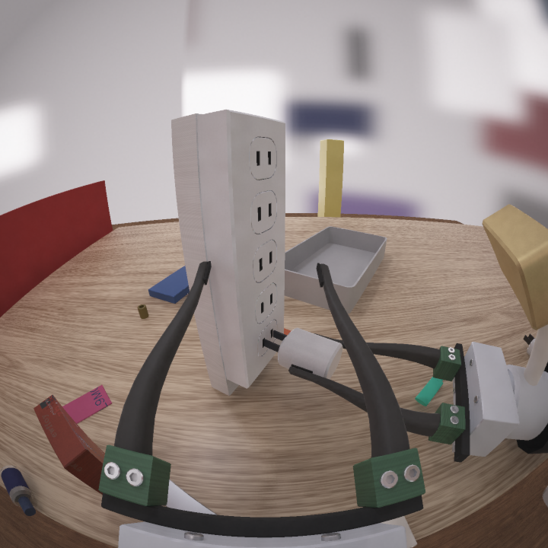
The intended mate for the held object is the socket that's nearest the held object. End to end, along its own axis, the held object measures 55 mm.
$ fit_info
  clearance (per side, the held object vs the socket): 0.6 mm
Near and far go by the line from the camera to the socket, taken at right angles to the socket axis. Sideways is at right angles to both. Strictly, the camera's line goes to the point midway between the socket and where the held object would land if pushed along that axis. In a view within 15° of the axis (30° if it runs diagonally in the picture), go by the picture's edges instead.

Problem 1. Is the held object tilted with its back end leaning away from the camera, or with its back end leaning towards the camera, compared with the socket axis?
towards
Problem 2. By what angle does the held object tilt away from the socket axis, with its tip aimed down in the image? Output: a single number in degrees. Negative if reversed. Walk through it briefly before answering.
Tip at [268, 337]
50 mm back along its center line: [328, 361]
If it were straight, that would be at [330, 357]
The difference has a component of 4.5 px down in the image
At about 1.41 px/mm, that's 4.5 / 1.41 = 3.2 mm
Its back end leans asin(3.2 / 50) = 4° that way, so its tip points up in the image
So: -4
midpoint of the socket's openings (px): [267, 337]
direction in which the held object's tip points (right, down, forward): [-0.84, -0.24, 0.49]
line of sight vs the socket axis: 67°
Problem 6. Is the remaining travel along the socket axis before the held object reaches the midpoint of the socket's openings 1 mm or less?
yes
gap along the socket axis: 0.7 mm
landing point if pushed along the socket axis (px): [268, 337]
